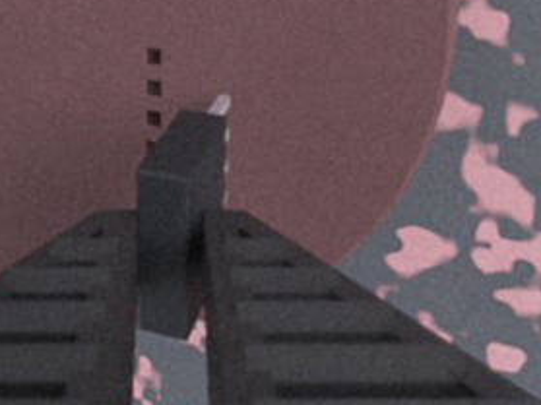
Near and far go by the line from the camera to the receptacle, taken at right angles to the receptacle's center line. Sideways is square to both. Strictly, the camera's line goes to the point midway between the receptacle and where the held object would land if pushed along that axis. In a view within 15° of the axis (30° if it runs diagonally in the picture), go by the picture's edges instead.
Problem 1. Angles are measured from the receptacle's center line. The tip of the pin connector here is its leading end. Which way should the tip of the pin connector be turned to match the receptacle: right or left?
Right

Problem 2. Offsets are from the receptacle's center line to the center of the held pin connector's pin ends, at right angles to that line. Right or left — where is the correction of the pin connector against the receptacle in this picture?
Left

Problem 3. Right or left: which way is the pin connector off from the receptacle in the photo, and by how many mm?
Right, 12.0 mm

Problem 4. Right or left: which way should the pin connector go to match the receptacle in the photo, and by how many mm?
Left, 12.0 mm
